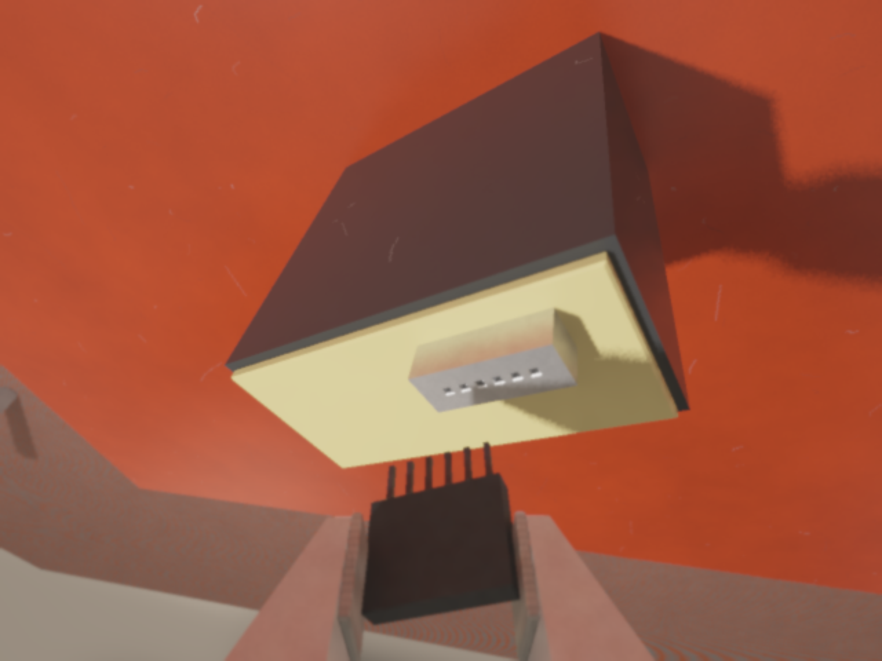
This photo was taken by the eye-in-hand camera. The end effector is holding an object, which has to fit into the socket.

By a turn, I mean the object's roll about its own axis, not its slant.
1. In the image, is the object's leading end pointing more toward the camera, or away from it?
Away
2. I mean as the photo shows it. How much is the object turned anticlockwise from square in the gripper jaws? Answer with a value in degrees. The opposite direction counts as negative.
21.6
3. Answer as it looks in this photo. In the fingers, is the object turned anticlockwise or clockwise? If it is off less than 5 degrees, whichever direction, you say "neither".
Anticlockwise
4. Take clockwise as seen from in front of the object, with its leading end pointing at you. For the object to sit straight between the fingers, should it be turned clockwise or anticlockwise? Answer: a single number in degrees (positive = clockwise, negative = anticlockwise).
-21.6
